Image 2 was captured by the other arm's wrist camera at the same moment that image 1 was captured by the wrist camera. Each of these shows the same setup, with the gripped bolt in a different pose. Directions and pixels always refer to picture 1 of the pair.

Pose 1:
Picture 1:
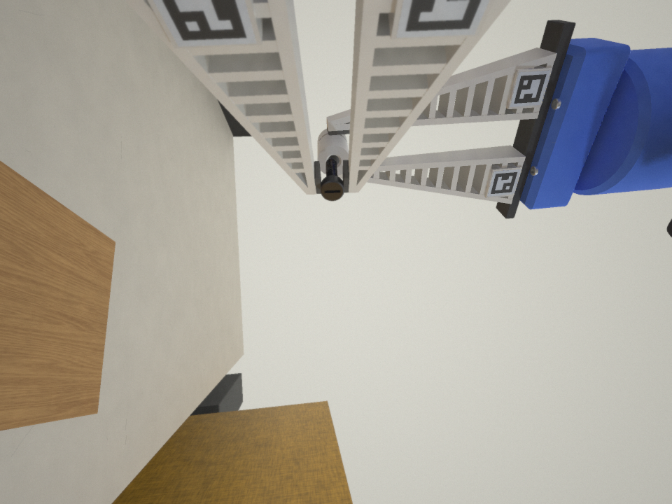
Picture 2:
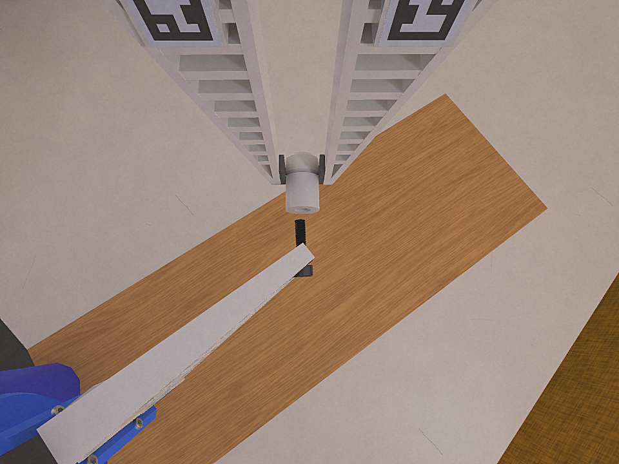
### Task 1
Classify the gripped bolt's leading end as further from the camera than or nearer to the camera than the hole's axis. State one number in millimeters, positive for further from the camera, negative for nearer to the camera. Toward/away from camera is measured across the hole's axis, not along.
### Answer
-1
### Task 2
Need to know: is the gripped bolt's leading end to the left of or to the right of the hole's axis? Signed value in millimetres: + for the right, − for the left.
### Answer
-1
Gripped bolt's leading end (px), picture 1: [331, 162]
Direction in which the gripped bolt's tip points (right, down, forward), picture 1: [-0.02, -0.63, 0.77]

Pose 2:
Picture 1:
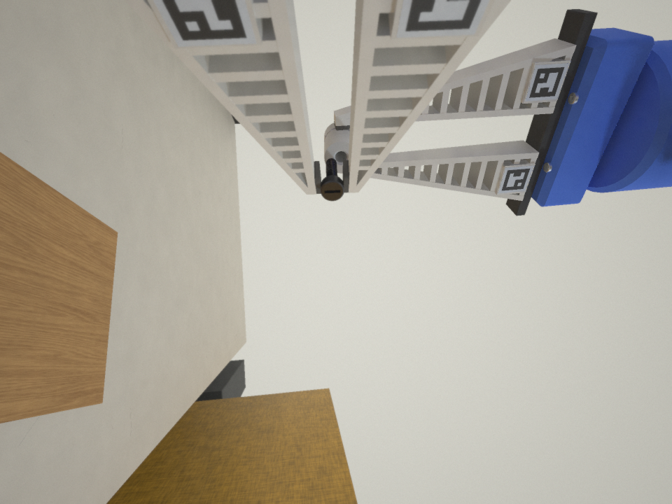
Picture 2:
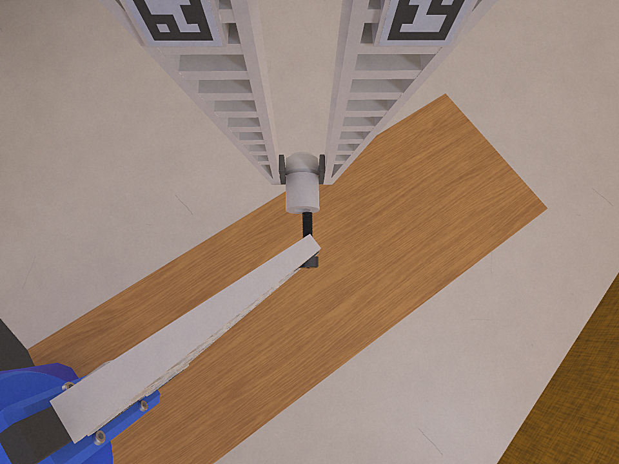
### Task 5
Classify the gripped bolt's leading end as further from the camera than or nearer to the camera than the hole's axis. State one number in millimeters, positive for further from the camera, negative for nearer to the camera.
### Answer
2
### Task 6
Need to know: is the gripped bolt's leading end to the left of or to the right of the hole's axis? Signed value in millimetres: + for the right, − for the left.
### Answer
-5
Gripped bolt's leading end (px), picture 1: [331, 162]
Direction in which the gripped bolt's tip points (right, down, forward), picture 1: [-0.02, -0.63, 0.77]

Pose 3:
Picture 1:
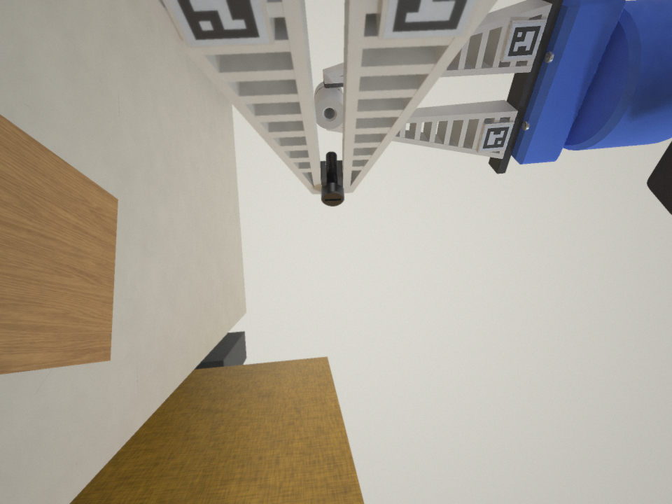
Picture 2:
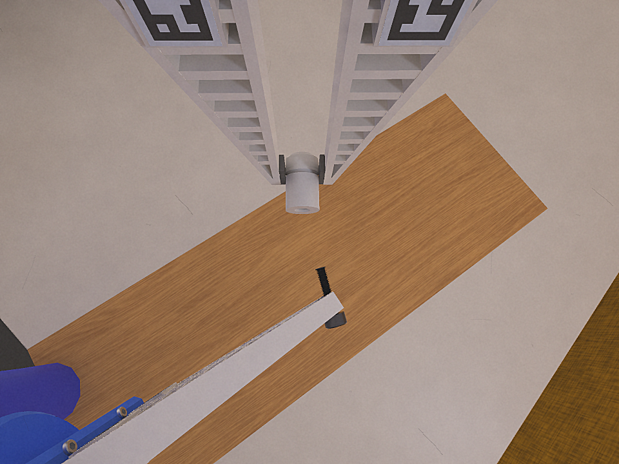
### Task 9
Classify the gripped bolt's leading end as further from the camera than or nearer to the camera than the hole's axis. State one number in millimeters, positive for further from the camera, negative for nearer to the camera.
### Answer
7
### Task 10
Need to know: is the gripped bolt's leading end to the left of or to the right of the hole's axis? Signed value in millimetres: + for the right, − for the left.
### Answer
0
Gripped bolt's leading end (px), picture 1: [331, 155]
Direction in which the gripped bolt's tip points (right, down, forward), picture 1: [-0.03, -0.85, 0.53]
